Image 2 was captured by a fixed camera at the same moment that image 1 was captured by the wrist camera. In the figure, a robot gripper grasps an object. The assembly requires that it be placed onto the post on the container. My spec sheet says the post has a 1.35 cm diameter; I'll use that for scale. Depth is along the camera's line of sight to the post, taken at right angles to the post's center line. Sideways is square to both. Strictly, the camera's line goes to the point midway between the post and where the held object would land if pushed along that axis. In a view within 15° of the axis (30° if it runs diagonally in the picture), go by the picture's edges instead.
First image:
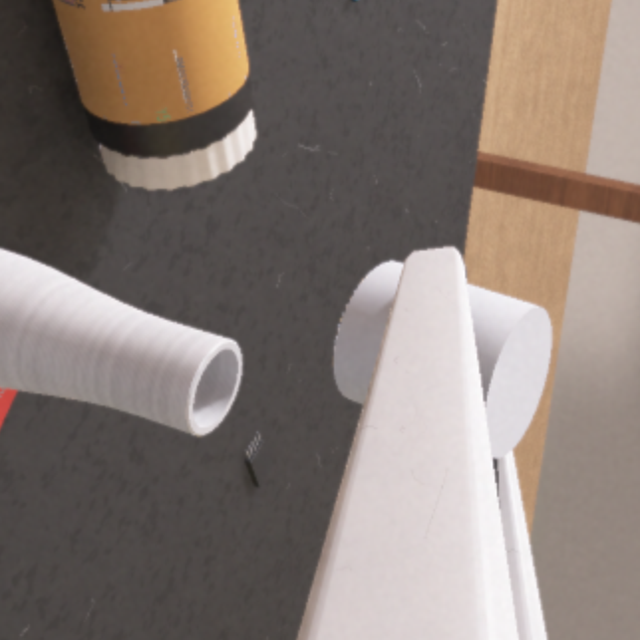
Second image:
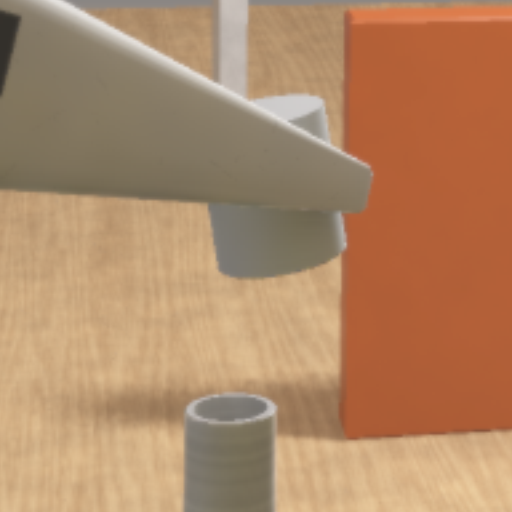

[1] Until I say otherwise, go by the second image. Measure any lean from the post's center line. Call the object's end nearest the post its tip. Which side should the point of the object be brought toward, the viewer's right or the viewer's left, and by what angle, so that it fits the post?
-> The viewer's left, 9°
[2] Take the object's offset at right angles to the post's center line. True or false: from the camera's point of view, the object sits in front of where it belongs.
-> False
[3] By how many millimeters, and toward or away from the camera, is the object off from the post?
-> 12 mm away from the camera.
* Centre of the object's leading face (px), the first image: x=374, y=329
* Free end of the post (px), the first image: x=216, y=387
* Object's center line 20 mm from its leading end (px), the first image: x=499, y=374
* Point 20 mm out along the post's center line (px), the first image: x=342, y=428
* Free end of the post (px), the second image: x=230, y=408
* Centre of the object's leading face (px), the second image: x=282, y=257
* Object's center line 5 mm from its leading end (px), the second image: x=277, y=226
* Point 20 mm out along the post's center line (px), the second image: x=231, y=276
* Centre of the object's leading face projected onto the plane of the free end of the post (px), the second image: x=281, y=380
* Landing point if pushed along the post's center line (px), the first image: x=255, y=296
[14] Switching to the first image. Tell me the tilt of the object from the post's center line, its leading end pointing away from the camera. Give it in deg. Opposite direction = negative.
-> 9
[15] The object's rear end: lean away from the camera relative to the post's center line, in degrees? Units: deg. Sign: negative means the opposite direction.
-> -9
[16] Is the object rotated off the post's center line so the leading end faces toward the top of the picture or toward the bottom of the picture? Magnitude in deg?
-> Up, 4 degrees
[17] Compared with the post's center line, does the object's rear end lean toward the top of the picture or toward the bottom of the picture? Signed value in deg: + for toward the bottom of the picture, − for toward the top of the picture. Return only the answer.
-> 4
